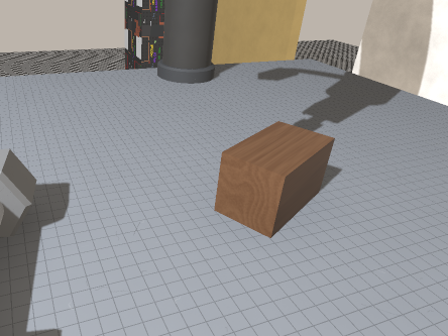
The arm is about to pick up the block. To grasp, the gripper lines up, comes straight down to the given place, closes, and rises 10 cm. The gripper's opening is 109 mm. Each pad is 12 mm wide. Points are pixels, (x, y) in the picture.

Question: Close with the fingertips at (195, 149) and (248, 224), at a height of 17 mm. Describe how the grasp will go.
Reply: It slips out as the fingers close.
